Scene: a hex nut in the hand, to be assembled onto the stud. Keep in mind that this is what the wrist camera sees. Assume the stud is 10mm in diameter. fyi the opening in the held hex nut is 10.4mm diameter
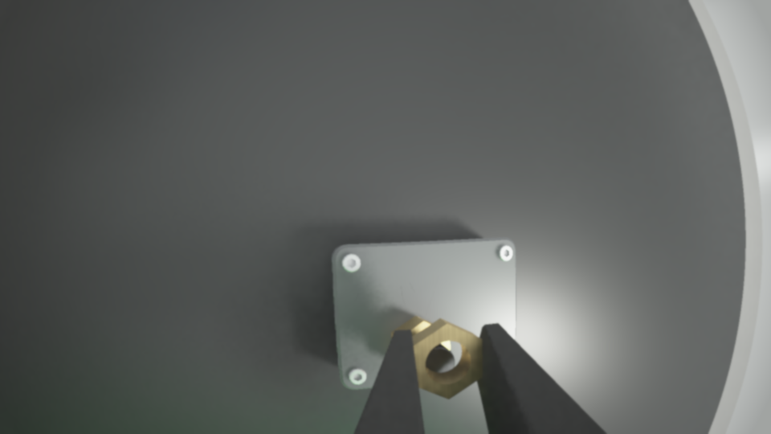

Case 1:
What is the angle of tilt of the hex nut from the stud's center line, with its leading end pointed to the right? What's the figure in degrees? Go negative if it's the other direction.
10
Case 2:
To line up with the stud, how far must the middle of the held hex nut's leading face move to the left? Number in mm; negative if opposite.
0.1
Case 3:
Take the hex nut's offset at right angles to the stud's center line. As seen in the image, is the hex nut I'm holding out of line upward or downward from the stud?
upward
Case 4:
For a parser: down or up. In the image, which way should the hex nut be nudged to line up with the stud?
down
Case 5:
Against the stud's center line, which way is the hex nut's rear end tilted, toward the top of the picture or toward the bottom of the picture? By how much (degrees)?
up, 4°
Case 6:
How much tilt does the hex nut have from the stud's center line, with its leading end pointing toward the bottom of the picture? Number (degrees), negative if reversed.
4
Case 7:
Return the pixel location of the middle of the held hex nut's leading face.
[441, 353]
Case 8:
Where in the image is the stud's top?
[438, 365]
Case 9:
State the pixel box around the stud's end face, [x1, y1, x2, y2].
[420, 347, 455, 381]
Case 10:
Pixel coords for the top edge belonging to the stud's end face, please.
[438, 348]
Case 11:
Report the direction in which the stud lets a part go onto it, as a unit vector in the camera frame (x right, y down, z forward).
[-0.19, 0.09, 0.98]
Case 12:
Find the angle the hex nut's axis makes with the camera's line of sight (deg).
19°
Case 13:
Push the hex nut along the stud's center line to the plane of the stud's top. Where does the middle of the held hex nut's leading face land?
[438, 351]
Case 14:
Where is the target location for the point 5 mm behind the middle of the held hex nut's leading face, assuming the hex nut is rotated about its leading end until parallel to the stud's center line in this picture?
[448, 359]
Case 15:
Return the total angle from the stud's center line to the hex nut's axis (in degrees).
11°
